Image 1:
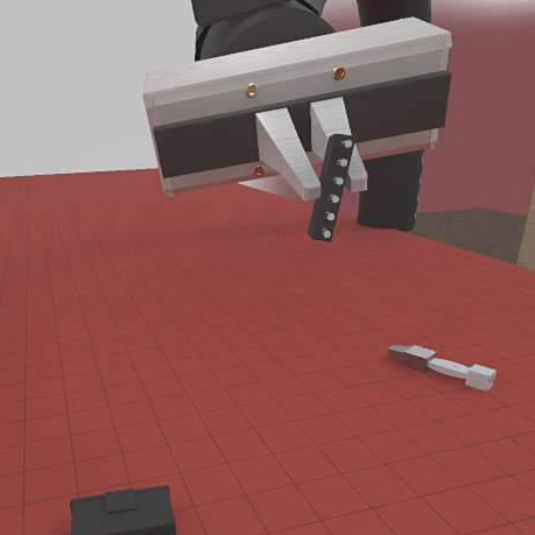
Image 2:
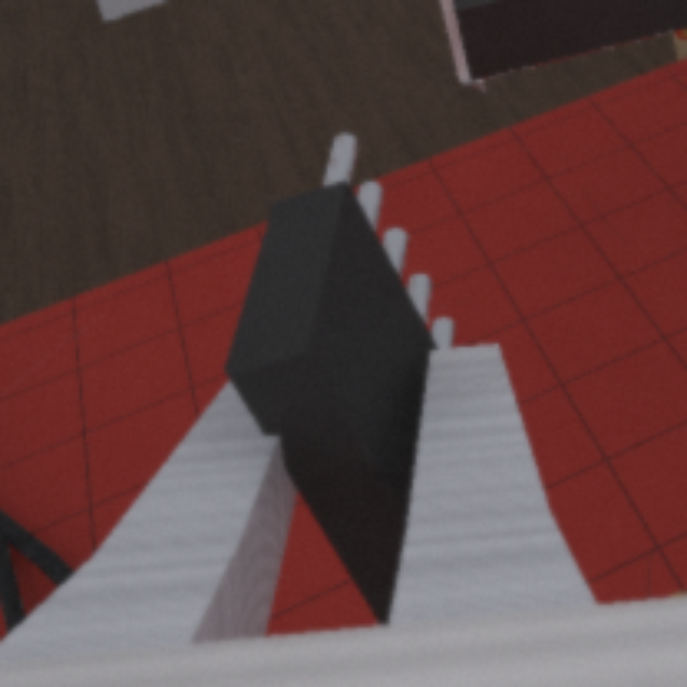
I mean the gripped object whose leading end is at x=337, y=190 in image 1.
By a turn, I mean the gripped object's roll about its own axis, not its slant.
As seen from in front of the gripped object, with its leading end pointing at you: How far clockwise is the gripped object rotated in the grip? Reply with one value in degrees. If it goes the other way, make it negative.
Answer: 18.5

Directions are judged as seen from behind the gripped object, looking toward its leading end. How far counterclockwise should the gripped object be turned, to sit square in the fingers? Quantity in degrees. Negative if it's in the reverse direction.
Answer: -18.5

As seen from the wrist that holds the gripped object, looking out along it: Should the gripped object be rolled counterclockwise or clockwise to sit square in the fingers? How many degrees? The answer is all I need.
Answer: 18.5 degrees clockwise

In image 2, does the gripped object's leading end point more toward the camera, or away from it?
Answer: Away
